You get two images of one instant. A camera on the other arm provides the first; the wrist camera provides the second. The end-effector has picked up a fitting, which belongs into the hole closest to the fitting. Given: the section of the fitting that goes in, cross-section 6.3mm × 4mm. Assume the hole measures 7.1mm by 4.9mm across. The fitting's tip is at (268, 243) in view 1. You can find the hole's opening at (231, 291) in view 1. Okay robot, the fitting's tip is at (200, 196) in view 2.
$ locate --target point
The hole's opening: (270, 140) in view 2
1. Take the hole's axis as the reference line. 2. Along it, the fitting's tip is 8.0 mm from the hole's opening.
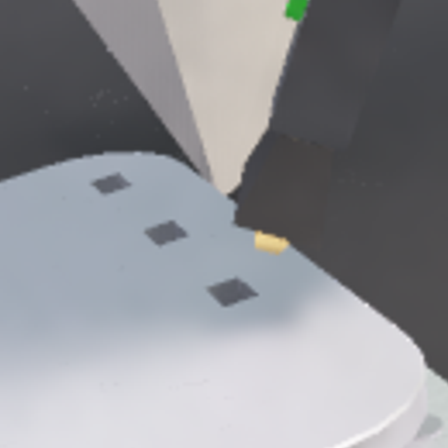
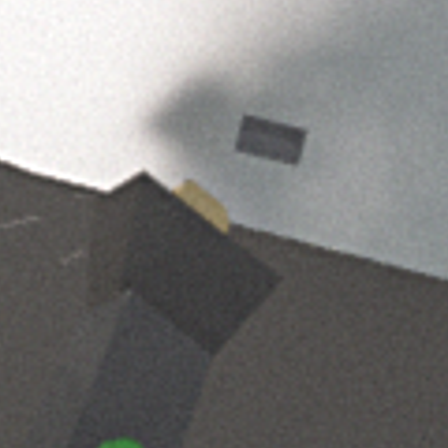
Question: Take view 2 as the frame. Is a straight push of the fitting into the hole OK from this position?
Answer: Not yet. Swing the fitting's rear end 17° right and 19° towards the camera, pivoting on its tip. Twist it 27° counterclockwise, as seen from its rear end. Shift the fitting 7.4 mm right and 2.1 mm towards the camera. Then push it straight in.
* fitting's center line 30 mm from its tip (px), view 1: (349, 6)
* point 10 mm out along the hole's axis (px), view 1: (219, 220)
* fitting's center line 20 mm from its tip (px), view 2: (129, 375)
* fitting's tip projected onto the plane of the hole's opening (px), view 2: (202, 150)
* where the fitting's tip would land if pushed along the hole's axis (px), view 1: (276, 301)
